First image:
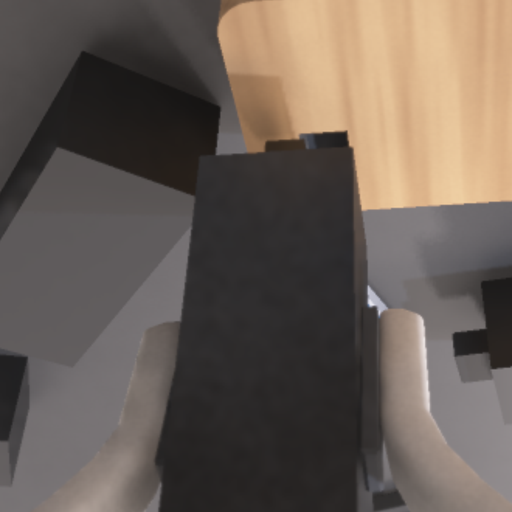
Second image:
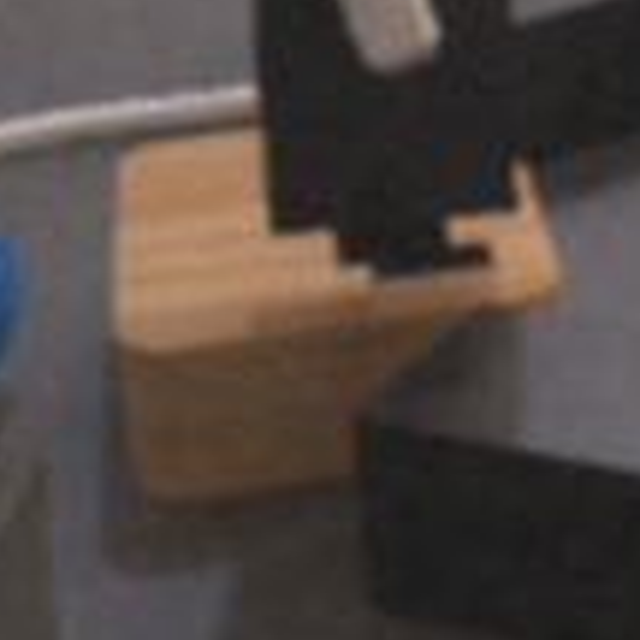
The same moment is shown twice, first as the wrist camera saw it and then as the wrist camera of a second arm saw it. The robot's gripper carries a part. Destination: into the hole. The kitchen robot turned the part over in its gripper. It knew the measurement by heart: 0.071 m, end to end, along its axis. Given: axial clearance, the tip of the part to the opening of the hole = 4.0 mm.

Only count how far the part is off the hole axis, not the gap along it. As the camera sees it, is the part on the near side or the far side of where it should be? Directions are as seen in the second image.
the near side
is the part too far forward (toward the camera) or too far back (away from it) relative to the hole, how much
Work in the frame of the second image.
too far forward, 6 mm
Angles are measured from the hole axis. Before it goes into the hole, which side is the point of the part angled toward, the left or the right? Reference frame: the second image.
It's angled toward the left.
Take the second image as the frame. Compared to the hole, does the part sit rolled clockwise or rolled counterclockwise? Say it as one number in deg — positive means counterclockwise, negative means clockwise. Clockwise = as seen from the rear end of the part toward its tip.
0.0
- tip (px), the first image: (290, 163)
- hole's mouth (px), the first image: (327, 161)
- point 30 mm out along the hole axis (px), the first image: (326, 321)
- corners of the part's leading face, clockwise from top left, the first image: (266, 140), (303, 138), (313, 184), (277, 186)
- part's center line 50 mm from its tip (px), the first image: (277, 480)
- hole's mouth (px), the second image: (431, 260)
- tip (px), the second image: (390, 253)
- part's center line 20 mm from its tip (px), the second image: (381, 82)
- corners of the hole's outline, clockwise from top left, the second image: (365, 255), (489, 238), (498, 266), (371, 284)
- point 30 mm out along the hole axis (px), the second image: (408, 8)
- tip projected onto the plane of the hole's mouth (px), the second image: (394, 286)
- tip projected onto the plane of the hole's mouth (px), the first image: (291, 144)
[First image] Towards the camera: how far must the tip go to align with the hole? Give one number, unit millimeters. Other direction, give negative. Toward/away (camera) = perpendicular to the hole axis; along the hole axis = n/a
-4
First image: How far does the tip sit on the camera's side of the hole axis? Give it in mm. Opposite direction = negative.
4
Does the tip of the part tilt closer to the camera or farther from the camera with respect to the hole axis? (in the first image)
closer
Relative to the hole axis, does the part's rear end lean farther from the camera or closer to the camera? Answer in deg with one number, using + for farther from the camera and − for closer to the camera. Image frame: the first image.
2.2
